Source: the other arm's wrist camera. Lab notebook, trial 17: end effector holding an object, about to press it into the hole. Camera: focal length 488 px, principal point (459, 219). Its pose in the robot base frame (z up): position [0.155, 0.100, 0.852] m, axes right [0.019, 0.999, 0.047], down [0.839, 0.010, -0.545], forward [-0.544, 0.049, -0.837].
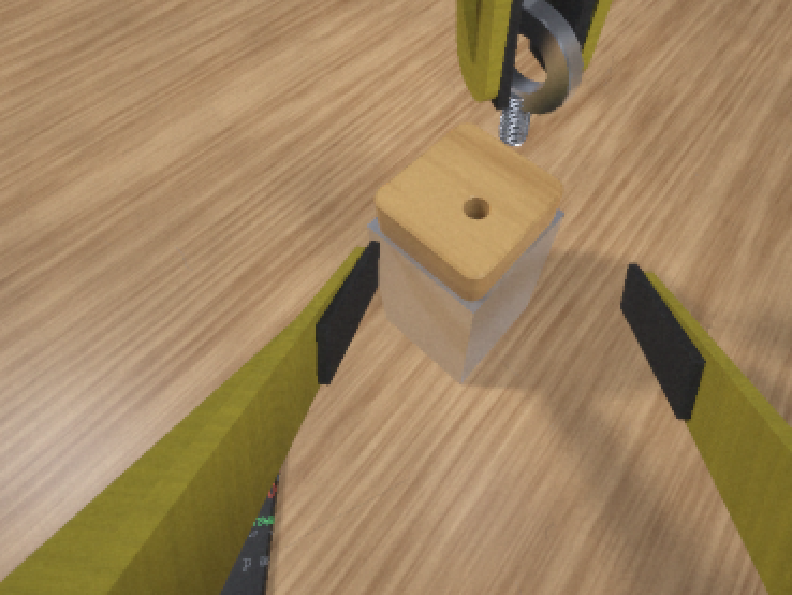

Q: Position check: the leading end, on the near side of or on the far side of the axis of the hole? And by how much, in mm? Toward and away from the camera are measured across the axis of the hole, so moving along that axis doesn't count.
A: 3.7 mm to the far side

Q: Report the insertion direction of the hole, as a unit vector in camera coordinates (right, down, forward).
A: [-0.05, 0.54, 0.84]

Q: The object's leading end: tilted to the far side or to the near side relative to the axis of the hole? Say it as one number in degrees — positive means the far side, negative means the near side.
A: 2.2

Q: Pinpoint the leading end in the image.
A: (512, 136)

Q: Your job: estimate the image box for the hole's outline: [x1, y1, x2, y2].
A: [463, 196, 489, 218]

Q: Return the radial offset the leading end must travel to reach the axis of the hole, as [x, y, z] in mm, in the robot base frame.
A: [2.6, -5.8, 0.0]

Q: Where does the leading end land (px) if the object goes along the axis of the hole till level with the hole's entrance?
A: (499, 198)

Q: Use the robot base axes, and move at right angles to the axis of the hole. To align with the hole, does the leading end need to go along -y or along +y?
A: -y

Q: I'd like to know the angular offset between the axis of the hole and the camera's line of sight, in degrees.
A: 34.7

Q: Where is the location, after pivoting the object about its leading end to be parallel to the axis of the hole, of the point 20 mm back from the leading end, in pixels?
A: (528, 56)

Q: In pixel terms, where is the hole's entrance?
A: (476, 207)

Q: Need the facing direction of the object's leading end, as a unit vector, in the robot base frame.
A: [-0.03, 0.03, -1.00]
